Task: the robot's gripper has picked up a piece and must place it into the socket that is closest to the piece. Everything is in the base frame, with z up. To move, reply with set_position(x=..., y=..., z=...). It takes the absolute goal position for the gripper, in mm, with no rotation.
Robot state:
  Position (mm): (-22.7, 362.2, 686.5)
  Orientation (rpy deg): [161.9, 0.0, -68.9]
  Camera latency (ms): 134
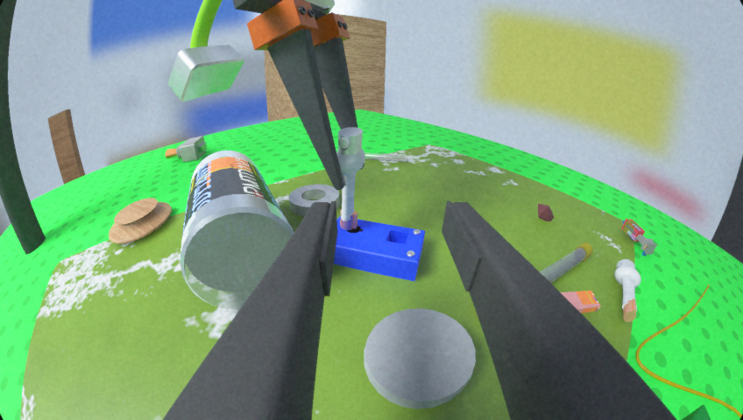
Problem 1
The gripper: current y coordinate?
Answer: 362.2

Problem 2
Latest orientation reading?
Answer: [161.9, 0.0, -68.9]

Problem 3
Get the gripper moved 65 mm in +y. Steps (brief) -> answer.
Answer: Now at (-22.7, 362.2, 686.5)
Move by (0.0, 65.0, 0.0)
x: -22.7 + 0.0 = -22.7
y: 362.2 + 65.0 = 427.2
z: 686.5 + 0.0 = 686.5
So: set_position(x=-22.7, y=427.2, z=686.5)
